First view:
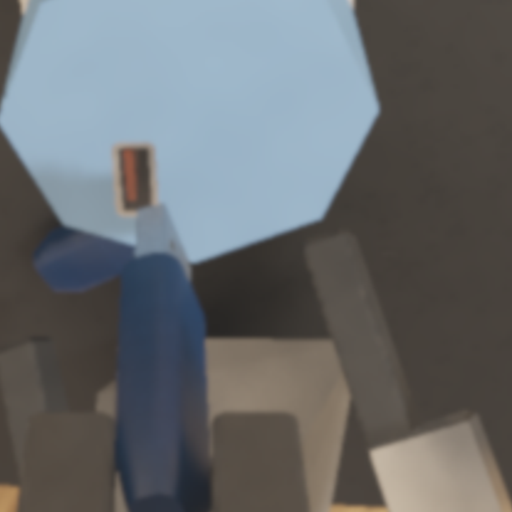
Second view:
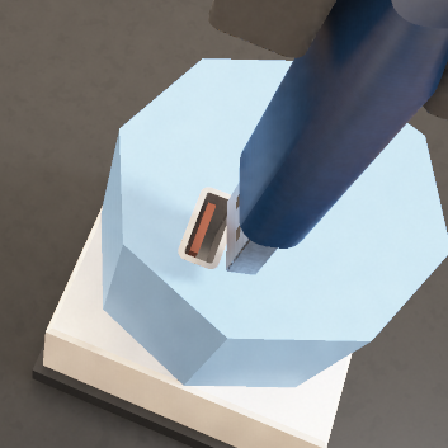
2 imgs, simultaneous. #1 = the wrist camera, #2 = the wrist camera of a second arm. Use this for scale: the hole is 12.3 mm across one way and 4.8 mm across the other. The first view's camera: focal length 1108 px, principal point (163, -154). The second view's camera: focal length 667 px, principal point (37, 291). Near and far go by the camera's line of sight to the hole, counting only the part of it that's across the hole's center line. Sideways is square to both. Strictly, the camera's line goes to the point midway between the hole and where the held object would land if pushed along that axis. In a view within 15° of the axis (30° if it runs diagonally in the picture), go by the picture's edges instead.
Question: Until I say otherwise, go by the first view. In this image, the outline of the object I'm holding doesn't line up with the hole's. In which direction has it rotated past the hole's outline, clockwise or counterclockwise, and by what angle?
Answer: Counterclockwise, 16.1°.
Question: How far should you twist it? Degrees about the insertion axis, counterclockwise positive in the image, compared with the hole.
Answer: -16.1
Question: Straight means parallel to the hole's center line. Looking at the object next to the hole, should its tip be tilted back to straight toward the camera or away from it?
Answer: Its tip should be tilted back toward the camera.
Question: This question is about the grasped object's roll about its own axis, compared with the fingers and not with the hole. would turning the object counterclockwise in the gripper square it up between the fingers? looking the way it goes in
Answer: no
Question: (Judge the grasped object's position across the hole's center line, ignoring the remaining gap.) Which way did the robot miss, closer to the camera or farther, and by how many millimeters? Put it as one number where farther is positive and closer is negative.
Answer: +4 mm
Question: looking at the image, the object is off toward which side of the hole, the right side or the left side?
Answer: the right side
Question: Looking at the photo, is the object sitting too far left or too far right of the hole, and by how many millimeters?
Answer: Too far right, 5 mm
